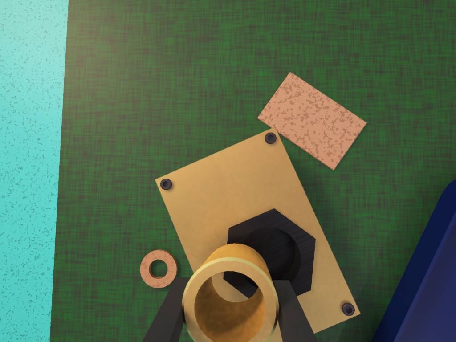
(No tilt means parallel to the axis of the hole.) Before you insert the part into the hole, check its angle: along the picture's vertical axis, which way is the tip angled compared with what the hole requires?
Down
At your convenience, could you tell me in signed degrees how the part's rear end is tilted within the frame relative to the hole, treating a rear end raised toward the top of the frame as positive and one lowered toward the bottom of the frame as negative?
+3°
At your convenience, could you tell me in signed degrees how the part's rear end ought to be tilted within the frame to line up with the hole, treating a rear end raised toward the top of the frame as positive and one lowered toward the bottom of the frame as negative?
-3°
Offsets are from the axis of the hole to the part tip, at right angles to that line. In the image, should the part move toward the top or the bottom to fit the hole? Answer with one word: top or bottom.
top
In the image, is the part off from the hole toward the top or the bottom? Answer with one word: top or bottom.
bottom
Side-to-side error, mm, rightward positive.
-19 mm
